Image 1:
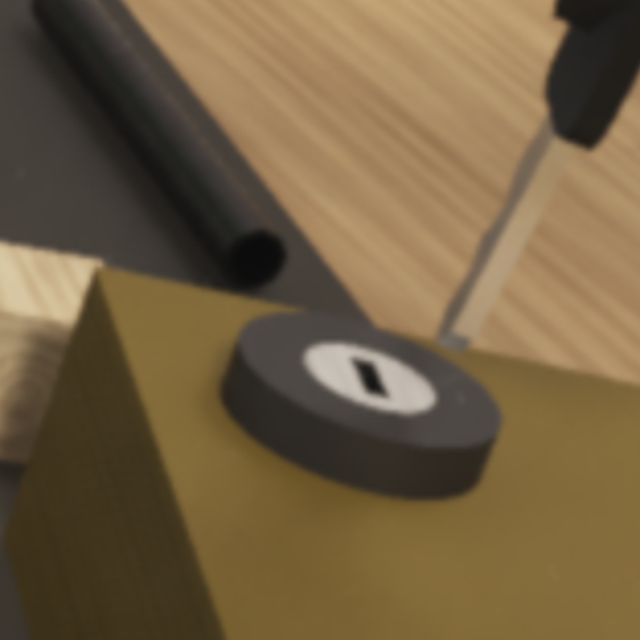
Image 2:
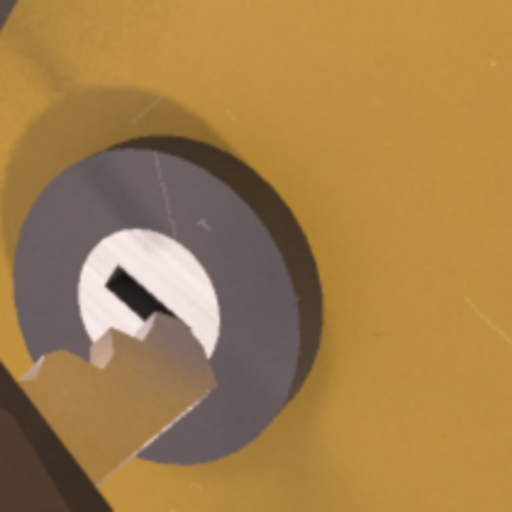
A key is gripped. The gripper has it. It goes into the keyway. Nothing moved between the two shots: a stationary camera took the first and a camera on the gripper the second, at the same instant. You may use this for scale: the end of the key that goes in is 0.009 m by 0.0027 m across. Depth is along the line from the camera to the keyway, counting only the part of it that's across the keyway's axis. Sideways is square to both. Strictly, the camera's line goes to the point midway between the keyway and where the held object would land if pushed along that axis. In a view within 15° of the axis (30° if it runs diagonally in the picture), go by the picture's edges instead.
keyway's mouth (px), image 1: (369, 378)
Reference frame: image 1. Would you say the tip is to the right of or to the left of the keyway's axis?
right
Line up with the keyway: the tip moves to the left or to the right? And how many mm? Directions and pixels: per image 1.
left, 6.6 mm
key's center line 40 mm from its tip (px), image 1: (614, 28)
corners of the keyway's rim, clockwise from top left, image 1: (348, 356), (373, 362), (390, 399), (365, 394)
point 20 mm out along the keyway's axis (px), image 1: (427, 219)
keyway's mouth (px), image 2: (147, 306)
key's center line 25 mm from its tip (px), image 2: (56, 429)
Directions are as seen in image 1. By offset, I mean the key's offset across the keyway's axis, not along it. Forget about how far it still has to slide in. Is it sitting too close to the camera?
Yes
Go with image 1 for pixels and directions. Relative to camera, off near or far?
Near
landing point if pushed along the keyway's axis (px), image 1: (422, 411)
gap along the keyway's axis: 8.7 mm
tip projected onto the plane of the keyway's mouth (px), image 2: (221, 311)
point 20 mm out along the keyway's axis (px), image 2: (41, 383)
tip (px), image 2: (183, 343)
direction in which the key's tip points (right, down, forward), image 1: [-0.37, 0.86, 0.36]
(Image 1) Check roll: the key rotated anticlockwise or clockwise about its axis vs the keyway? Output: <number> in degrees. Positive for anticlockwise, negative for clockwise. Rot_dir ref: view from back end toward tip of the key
-10
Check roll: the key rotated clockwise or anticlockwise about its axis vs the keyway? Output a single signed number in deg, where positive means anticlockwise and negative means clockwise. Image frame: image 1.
-10
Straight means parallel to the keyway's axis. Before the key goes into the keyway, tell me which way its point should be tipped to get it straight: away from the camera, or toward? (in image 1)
Away
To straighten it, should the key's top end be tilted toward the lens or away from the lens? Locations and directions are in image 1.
Toward the lens, 3 degrees.
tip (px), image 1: (447, 343)
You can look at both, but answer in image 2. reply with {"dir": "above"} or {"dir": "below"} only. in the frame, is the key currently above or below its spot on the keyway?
{"dir": "below"}
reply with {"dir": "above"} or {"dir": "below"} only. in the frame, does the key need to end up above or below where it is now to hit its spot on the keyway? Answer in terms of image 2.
{"dir": "above"}
